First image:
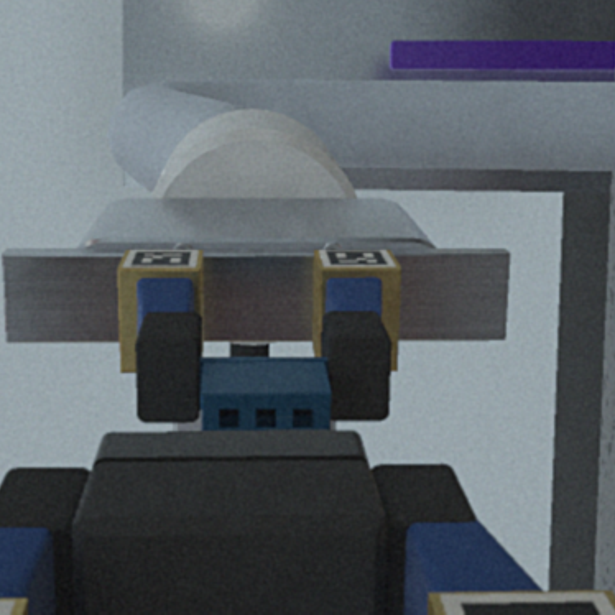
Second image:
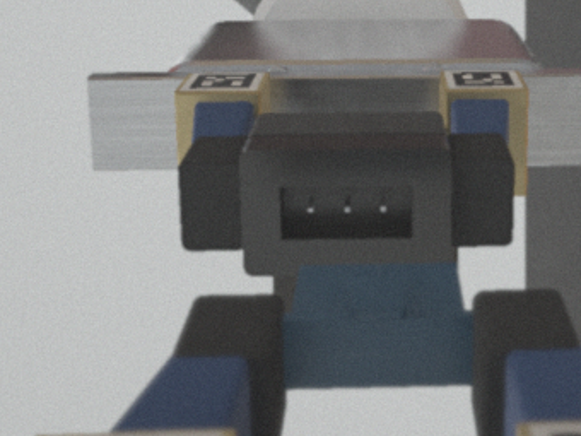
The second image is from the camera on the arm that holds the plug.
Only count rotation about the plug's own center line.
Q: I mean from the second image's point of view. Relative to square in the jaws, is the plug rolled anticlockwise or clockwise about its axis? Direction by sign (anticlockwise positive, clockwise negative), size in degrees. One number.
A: 0.0
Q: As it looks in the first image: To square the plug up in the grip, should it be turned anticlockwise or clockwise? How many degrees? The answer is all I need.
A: 0.0°
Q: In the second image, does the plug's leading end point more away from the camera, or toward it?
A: away
